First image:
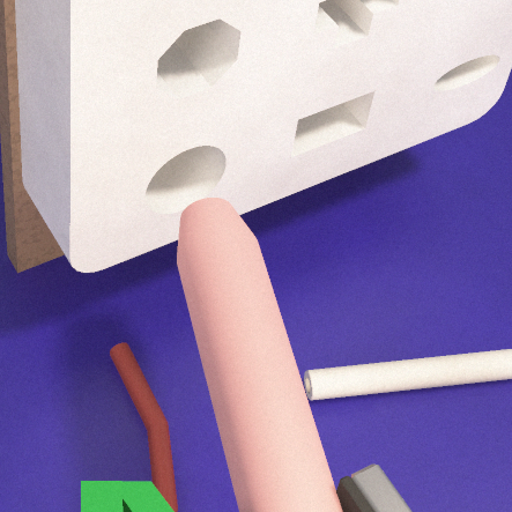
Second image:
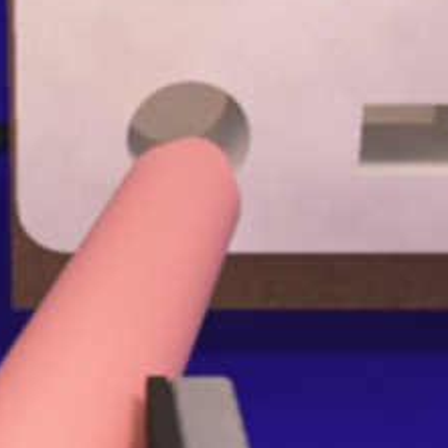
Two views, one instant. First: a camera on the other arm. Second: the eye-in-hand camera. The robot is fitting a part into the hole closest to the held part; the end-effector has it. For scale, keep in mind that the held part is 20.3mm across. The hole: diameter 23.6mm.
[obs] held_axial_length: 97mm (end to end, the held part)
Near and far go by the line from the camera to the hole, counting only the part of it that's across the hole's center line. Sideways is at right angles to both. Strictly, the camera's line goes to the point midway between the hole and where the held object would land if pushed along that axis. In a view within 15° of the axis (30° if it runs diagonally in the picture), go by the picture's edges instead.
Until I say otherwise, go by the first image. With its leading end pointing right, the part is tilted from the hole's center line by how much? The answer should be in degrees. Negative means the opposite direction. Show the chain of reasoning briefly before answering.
Leading end at [206, 215]
50 mm back along its center line: [255, 389]
If it were straight, that would be at [320, 371]
The difference has a component of 61.8 px left
At about 4.5 px/mm, that's 61.8 / 4.5 = 13.7 mm
Its rear end leans asin(13.7 / 50) = 16° that way, so its leading end points right
=> 16
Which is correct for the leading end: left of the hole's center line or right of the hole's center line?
Left
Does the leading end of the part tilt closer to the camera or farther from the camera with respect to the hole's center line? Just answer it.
Farther
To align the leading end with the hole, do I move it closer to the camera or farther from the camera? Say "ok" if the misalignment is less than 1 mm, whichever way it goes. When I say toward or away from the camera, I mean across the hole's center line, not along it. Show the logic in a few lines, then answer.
The first image: leading end at [206, 215], hole at [186, 180]
The second image: leading end at [195, 172], hole at [188, 139]
Let g be the gap along the axis, d the offset away from the first image's camera, and s the offset to the right in the first image
s ≈ -0.9 mm
In the first image it looks 10.0 mm out along the axis: 0.84 g + 0.54 d = 10.0
In the second image it looks 6.0 mm out along the axis: 0.39 g + 0.91 d - 0.12 s = 6.0
Solving: g = 10.7 mm, d = 1.9 mm
=> Closer
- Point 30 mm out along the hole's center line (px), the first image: [248, 266]
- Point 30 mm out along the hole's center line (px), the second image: [210, 207]
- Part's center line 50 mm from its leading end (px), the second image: [126, 308]
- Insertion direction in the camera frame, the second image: [0.00, -0.28, 0.96]
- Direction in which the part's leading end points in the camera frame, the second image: [0.31, -0.26, 0.91]
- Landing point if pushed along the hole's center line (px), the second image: [188, 150]
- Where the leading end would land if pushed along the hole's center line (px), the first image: [185, 185]
